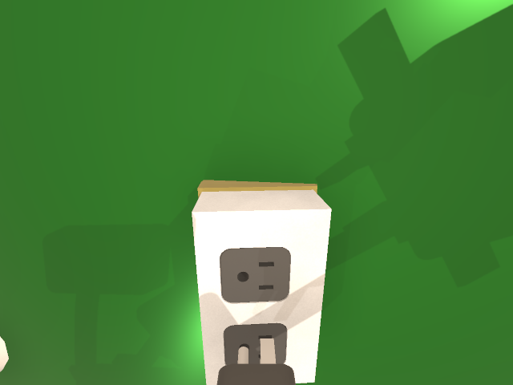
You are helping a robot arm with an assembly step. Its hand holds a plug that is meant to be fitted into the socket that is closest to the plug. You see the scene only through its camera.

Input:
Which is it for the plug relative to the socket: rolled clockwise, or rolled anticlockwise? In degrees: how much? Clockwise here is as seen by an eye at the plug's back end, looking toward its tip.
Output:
0 degrees
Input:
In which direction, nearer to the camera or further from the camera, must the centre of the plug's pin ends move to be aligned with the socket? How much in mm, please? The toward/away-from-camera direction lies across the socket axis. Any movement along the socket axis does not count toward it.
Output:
Further, 10 mm
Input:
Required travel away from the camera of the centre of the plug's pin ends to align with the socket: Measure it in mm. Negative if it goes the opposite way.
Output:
+10
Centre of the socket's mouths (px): (255, 347)
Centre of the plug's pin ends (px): (256, 349)
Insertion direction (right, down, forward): [-0.06, -0.30, 0.95]
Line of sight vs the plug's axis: 49 degrees
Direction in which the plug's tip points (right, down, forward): [-0.01, -0.29, 0.96]
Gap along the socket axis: 10 mm
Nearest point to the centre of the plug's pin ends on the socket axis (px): (256, 364)
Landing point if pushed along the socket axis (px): (254, 332)
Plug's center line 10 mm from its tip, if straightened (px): (257, 370)
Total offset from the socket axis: 10 mm
